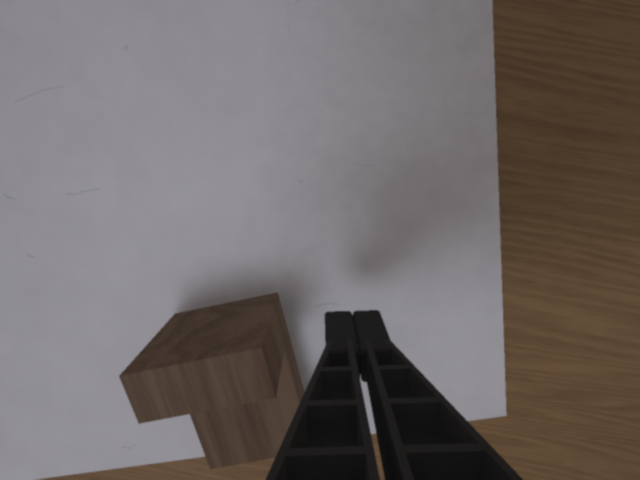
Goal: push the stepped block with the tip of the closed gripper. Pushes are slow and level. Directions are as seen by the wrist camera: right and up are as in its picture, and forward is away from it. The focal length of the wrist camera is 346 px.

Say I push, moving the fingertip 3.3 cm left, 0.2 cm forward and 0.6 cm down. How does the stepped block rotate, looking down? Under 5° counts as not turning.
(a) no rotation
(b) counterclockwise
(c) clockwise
b
